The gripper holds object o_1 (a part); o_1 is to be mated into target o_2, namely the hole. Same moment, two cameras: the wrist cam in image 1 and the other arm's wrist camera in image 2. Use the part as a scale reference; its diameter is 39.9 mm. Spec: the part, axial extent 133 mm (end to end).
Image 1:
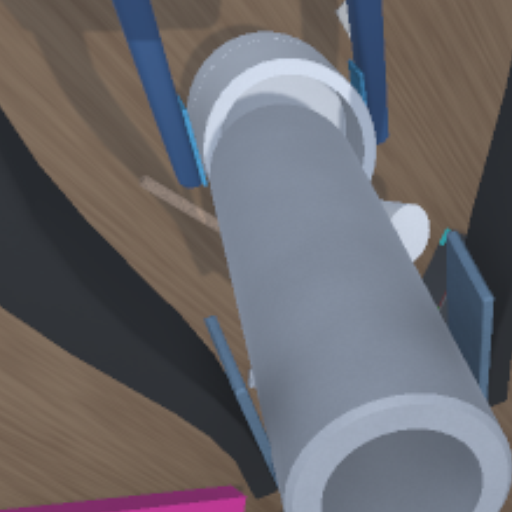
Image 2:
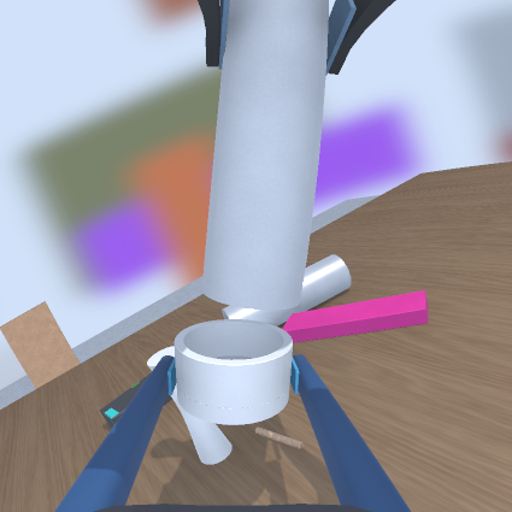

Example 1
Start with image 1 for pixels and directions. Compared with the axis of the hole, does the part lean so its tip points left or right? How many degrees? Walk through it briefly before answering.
Tip at [286, 182]
50 mm back along its center line: [318, 268]
If it were straight, that would be at [340, 263]
The difference has a component of 22.2 px left
At about 4.23 px/mm, that's 22.2 / 4.23 = 5.2 mm
Its rear end leans asin(5.2 / 50) = 6° that way, so its tip points right
So: Right, 6 deg
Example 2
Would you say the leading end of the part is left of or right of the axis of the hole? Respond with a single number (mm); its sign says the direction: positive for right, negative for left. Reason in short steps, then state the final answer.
Tip at [286, 182], hole at [293, 154]
Gap along the axis ≈ 19.6 mm
Pushed straight in, it lands at [269, 156]
Its miss has a component of 24.5 px left
Scale that way ≈ 3.48 px/mm
Offset = 24.5 / 3.48 = 7.0 mm
So: -7.0
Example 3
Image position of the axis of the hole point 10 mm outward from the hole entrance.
[303, 167]
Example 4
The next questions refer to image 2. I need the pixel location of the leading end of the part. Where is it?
[251, 294]
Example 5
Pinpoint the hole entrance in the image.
[233, 338]
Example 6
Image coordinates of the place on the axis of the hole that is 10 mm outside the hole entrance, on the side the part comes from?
[233, 316]
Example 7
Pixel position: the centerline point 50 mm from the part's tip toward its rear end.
[265, 168]
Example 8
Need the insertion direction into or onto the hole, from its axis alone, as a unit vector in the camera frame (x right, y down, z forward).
[0.02, 0.96, 0.29]
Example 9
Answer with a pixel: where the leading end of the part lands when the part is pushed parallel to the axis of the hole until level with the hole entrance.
[250, 339]
